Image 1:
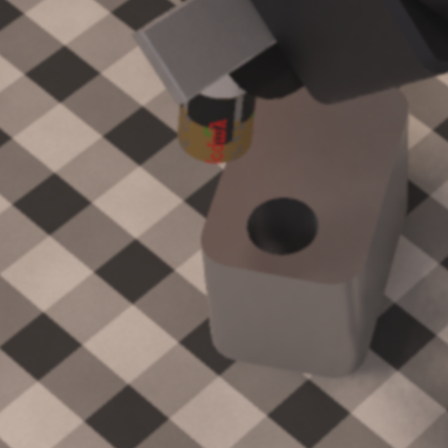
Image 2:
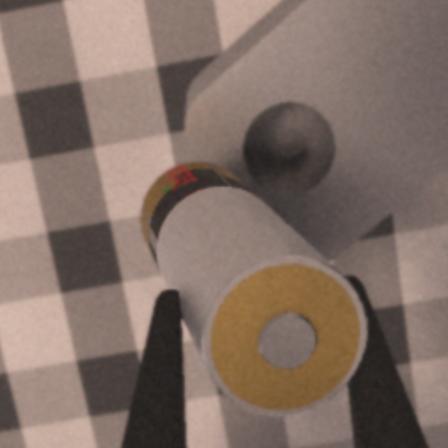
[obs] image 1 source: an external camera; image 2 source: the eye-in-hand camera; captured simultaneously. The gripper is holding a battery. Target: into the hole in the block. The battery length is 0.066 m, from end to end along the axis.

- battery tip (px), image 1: (214, 137)
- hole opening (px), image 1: (282, 226)
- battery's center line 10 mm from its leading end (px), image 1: (217, 109)
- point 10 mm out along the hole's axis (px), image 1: (281, 204)
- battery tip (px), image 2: (196, 217)
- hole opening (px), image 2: (289, 149)
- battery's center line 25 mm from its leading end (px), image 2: (222, 253)
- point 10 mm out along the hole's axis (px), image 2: (292, 157)
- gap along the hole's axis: 56 mm
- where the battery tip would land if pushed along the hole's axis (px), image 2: (196, 160)
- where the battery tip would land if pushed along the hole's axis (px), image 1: (227, 266)
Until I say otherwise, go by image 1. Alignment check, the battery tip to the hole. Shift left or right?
right
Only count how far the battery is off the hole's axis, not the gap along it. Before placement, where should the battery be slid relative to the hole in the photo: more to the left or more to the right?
It should be slid more to the right.
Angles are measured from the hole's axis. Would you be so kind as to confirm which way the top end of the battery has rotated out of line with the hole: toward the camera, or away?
Away
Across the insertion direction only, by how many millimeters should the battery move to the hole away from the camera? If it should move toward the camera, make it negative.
+12 mm
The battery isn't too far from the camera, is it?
No, it isn't.
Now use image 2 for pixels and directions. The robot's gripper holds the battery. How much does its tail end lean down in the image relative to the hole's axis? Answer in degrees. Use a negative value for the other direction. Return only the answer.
-1
